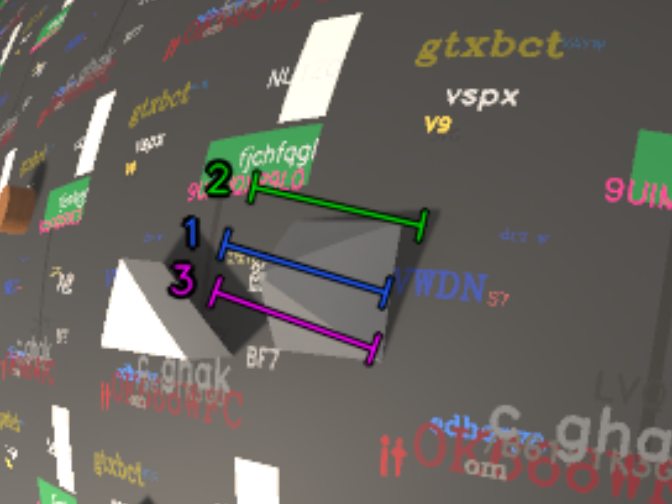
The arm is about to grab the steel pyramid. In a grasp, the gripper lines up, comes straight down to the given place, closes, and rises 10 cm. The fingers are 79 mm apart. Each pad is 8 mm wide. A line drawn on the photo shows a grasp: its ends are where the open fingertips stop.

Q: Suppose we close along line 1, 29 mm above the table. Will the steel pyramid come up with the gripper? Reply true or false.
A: false
